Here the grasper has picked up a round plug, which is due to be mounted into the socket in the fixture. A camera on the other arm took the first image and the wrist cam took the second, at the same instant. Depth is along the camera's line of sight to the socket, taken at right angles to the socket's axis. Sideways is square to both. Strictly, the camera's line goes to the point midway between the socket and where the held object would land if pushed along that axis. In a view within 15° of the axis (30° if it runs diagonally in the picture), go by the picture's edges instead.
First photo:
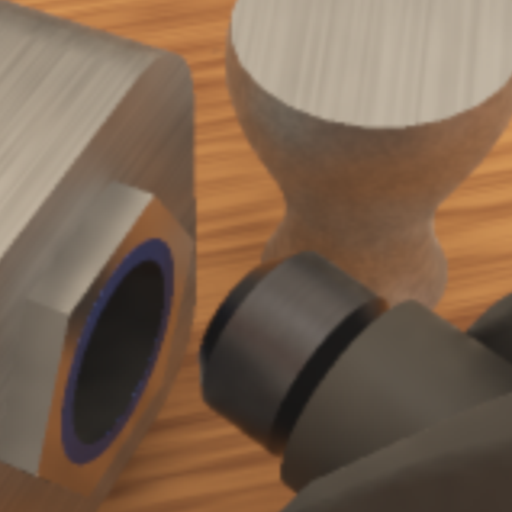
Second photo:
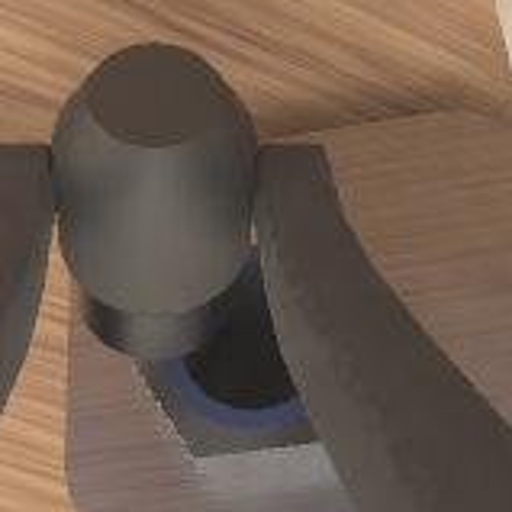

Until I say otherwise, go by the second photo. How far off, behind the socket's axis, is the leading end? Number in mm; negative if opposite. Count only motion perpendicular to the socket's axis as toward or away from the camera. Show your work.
The second photo: leading end at [154, 301], socket at [256, 332]
The first photo: leading end at [241, 315], socket at [119, 352]
Let g be the gap along the axis, d the offset away from the second photo's camera, and s the offset to the right in the second photo
s ≈ -9.3 mm
In the second photo it looks 7.9 mm out along the axis: 0.48 g + 0.87 d + 0.05 s = 7.9
In the first photo it looks 9.9 mm out along the axis: 0.94 g + 0.32 d - 0.08 s = 9.9
Solving: g = 8.0 mm, d = 5.2 mm
Final answer: +5.2
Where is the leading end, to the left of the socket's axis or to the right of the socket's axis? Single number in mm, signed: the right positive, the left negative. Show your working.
Leading end at [154, 301], socket at [256, 332]
Gap along the axis ≈ 8.0 mm
Pushed straight in, it lands at [171, 333]
Its miss has a component of 77.5 px to the left
Scale that way ≈ 8.35 px/mm
Offset = 77.5 / 8.35 = 9.3 mm
Final answer: -9.3
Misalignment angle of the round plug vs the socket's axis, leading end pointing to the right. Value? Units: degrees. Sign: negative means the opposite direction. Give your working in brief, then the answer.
Leading end at [154, 301]
30 mm back along its center line: [154, 136]
If it were straight, that would be at [82, 162]
The difference has a component of 76.7 px to the right
At about 9.62 px/mm, that's 76.7 / 9.62 = 8.0 mm
Its rear end leans asin(8.0 / 30) = 15° that way, so its leading end points to the left
Final answer: -15
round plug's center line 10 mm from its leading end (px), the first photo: [320, 371]
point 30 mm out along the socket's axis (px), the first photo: [411, 463]
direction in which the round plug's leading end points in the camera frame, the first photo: [-0.74, -0.57, 0.36]
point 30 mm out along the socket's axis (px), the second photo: [198, 199]
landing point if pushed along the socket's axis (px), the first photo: [169, 289]
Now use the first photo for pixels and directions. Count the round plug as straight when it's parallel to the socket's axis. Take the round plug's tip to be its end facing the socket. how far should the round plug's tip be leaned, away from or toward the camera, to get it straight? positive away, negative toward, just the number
-5°
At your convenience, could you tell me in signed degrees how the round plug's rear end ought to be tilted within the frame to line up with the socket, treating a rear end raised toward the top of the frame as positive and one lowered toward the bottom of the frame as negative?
+15°
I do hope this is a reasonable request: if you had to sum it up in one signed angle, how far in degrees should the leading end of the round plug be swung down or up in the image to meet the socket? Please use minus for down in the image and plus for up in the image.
-15°
